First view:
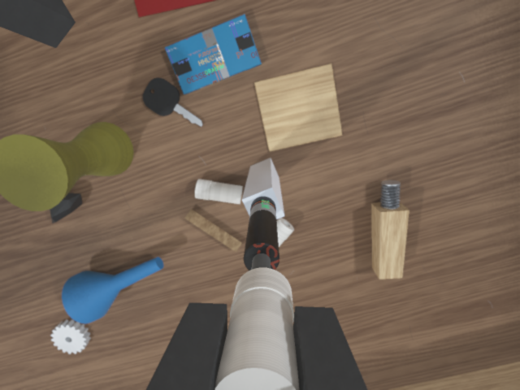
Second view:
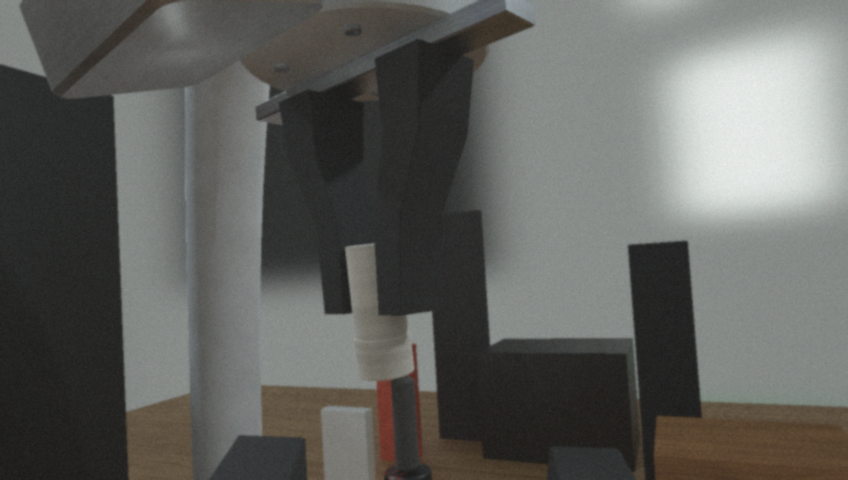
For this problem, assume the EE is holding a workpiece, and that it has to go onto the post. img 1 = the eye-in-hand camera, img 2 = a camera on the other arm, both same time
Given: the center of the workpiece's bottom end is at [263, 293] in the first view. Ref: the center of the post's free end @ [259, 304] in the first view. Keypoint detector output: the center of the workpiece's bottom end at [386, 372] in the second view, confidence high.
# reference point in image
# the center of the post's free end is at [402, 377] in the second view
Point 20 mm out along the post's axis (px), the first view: [258, 354]
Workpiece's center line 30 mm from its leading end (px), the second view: [375, 275]
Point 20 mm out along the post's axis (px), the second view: [398, 312]
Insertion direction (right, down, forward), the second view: [0.06, 1.00, -0.04]
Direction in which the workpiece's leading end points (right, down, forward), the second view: [0.10, 0.99, 0.04]
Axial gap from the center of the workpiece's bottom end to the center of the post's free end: 2.3 mm
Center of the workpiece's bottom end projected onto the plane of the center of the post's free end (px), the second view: [386, 380]
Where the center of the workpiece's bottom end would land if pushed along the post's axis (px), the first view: [263, 288]

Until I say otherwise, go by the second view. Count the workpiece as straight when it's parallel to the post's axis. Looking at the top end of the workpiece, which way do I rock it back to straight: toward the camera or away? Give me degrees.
Away from the camera, 4°

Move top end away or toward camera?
away

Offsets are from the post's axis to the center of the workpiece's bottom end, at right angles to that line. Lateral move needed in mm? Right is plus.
4.9 mm

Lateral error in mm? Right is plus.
-4.9 mm

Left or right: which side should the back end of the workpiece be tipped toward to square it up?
Right

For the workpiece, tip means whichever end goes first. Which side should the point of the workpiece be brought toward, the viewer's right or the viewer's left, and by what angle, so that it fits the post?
The viewer's left, 3°

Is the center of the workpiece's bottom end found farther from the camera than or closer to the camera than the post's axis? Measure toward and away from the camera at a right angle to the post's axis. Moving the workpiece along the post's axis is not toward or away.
Closer

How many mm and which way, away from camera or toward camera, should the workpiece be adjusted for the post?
3.2 mm away from the camera.

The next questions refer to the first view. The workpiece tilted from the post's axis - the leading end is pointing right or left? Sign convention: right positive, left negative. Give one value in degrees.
1
